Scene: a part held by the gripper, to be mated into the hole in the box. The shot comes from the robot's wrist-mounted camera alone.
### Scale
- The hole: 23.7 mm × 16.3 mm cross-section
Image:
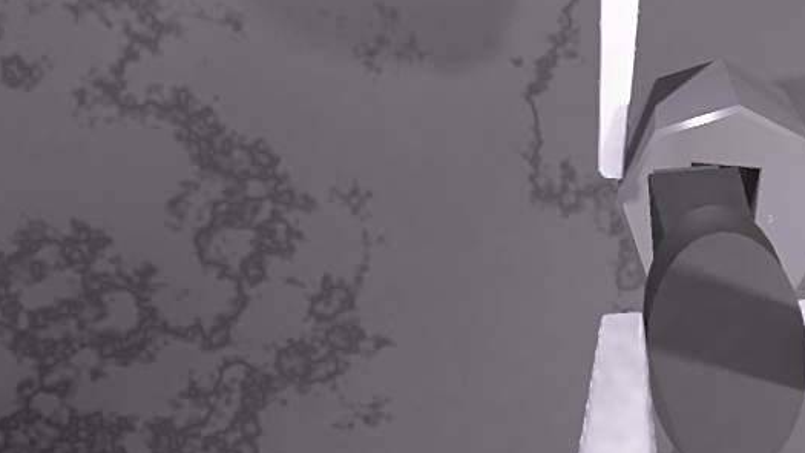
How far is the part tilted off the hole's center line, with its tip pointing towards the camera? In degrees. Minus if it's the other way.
-1
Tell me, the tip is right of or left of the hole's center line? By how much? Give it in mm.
7.4 mm left
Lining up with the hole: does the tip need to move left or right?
Right
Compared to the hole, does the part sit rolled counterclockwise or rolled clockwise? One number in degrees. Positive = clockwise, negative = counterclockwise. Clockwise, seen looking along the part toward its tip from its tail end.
-9
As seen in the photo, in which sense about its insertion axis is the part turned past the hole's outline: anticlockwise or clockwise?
anticlockwise
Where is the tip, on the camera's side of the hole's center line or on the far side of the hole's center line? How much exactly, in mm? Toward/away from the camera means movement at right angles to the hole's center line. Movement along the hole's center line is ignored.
8.7 mm to the camera's side
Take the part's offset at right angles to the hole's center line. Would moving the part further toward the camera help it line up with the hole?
No
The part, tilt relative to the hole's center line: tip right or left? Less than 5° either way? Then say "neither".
neither
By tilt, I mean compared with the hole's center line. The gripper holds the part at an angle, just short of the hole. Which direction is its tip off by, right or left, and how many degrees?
Left, 3 degrees
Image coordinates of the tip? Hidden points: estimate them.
(687, 209)
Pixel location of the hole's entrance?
(720, 213)
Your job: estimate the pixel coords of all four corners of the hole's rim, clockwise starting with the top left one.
(691, 163), (760, 169), (748, 262), (681, 256)
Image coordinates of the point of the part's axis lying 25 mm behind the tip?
(697, 248)
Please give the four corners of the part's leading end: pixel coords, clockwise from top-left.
(658, 173), (711, 168), (715, 246), (663, 250)
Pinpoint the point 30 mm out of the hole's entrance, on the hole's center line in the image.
(729, 259)
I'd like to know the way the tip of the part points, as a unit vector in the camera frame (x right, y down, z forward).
[-0.01, -0.26, 0.97]
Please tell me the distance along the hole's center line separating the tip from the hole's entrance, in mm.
19.8
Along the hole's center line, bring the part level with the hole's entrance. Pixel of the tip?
(684, 183)
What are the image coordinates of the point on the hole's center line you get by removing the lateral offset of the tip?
(726, 242)
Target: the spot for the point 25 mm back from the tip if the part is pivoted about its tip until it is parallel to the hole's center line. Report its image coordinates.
(690, 250)
